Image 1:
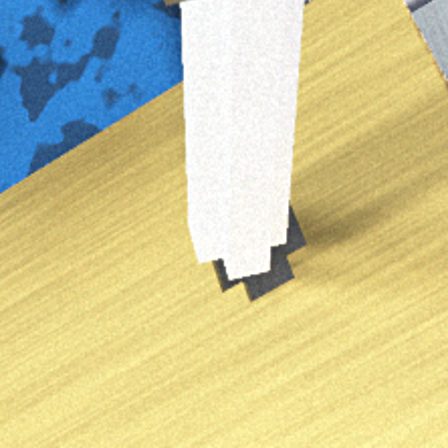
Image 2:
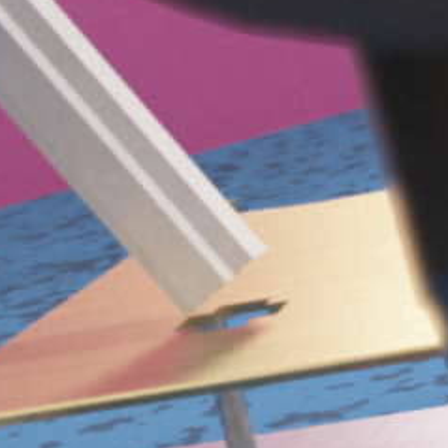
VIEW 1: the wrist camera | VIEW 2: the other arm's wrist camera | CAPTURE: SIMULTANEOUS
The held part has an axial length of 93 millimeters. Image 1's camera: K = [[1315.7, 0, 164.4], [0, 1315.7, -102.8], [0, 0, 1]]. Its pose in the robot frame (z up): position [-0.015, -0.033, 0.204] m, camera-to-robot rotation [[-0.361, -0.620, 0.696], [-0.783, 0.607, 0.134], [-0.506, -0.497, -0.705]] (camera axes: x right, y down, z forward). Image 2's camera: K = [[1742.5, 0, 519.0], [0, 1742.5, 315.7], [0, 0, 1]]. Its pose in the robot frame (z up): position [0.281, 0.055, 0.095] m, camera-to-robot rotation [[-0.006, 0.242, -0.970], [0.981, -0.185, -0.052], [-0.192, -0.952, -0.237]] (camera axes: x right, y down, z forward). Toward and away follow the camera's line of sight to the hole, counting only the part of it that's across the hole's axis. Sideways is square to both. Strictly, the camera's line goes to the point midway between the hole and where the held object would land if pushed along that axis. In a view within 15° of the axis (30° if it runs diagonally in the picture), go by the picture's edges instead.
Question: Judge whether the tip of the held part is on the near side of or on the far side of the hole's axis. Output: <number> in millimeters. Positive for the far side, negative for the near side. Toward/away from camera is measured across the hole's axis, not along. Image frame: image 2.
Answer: -0.5

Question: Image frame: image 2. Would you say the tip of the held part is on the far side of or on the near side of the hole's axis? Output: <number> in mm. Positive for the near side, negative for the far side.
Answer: 0.5

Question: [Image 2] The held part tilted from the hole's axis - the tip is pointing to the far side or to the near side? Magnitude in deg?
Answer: near side, 12°

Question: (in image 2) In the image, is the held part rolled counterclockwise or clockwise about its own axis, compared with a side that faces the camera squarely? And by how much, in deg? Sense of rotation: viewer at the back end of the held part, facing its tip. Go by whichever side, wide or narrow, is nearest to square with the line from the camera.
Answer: clockwise, 24°

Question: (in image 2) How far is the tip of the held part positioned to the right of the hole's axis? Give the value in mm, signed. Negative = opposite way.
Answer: 0.3

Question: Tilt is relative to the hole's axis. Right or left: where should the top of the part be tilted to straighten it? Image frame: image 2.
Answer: right

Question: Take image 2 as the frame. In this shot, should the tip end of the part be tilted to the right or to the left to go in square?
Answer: It should be tilted to the left.
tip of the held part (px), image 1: x=237, y=235
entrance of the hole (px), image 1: x=255, y=246
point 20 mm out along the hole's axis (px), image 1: x=181, y=195
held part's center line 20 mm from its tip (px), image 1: x=238, y=153
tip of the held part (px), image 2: x=226, y=282
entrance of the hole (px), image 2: x=232, y=315
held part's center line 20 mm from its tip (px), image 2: x=117, y=157
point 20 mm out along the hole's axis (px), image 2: x=193, y=157
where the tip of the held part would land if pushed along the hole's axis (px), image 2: x=234, y=315
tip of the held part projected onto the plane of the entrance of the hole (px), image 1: x=252, y=245
